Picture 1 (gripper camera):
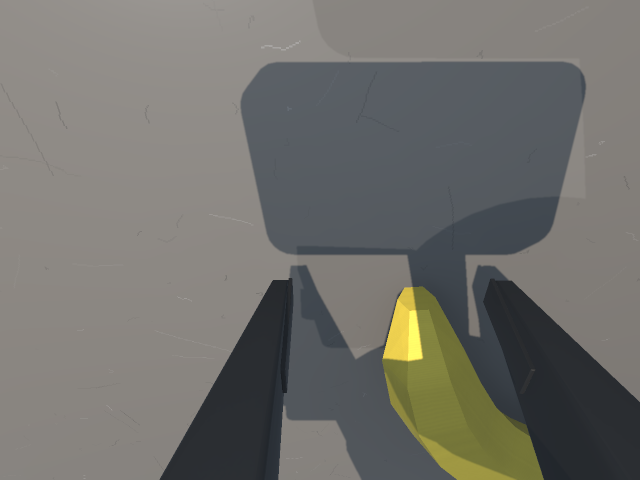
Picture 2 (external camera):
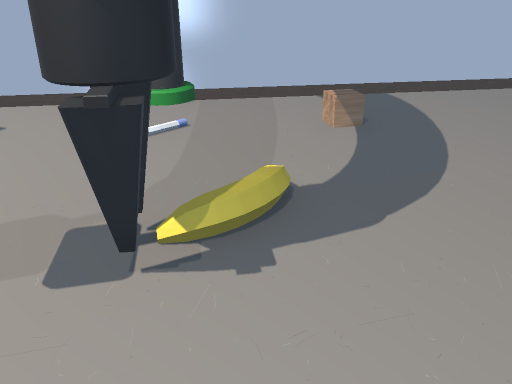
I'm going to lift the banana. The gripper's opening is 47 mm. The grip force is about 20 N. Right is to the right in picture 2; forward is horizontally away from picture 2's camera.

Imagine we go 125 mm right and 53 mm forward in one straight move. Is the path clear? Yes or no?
No
